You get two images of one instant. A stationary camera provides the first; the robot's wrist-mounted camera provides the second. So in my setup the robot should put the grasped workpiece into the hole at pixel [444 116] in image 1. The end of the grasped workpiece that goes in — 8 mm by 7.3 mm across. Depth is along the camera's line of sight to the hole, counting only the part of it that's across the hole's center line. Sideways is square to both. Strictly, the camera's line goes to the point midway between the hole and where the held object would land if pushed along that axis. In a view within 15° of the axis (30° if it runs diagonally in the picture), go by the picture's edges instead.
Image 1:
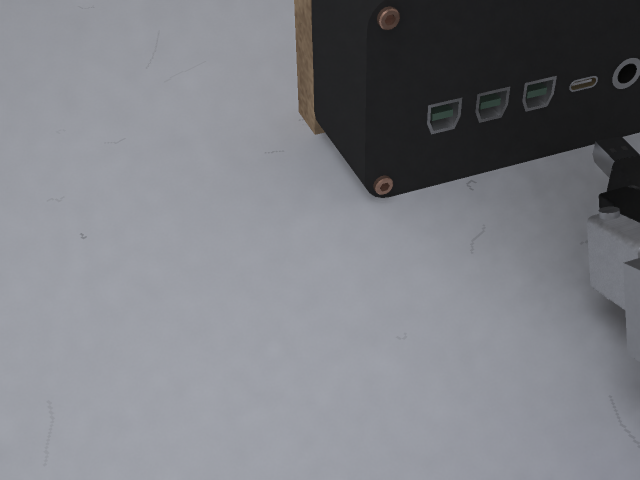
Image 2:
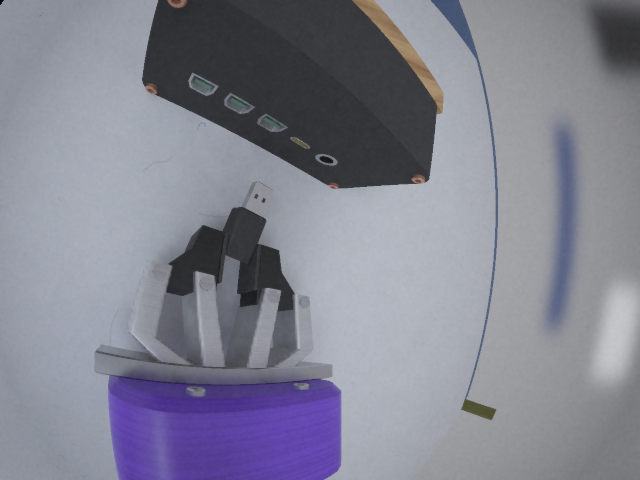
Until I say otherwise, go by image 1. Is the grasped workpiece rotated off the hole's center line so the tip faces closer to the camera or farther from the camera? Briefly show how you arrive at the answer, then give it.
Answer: Tip at [605, 149]
10 mm back along its center line: [624, 169]
If it were straight, that would be at [627, 168]
The difference has a component of 1.6 px closer to the camera
At about 2.28 px/mm, that's 1.6 / 2.28 = 0.7 mm
Its rear end leans asin(0.7 / 10) = 4° that way, so its tip points farther from the camera
Answer: Farther

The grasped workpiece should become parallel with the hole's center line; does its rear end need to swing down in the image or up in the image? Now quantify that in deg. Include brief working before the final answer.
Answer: Tip at [605, 149]
10 mm back along its center line: [624, 169]
If it were straight, that would be at [627, 168]
The difference has a component of 2.7 px down in the image
At about 3.87 px/mm, that's 2.7 / 3.87 = 0.7 mm
Its rear end leans asin(0.7 / 10) = 4° that way, so its tip points up in the image
Answer: 4° up

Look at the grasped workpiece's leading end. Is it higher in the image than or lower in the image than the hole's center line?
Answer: Higher

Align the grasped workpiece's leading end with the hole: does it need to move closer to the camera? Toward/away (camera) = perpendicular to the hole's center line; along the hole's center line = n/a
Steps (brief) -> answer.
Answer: Image 1: tip at [605, 149], hole at [444, 116]
Image 2: tip at [261, 186], hole at [201, 85]
Let g be the gap along the axis, d the offset away from image 1's camera, and s the offset downward in image 1
s ≈ -23.5 mm
In image 1 it looks 37.4 mm out along the axis: 0.68 g + 0.73 d + 0.05 s = 37.4
In image 2 it looks 39.5 mm across the axis (right is positive): 0.68 d - 0.73 s = 39.5
Solving: g = 21.5 mm, d = 32.9 mm
Answer: Yes

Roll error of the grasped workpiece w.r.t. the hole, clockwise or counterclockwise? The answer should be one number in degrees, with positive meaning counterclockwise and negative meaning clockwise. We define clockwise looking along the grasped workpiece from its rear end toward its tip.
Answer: 0
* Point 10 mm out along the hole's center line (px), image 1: [461, 134]
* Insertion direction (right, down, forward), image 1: [-0.36, -0.58, 0.72]
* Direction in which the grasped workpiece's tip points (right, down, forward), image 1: [-0.27, -0.60, 0.75]
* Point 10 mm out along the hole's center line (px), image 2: [188, 108]
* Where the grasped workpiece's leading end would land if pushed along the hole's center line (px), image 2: [278, 140]
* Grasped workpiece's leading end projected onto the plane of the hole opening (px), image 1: [561, 111]
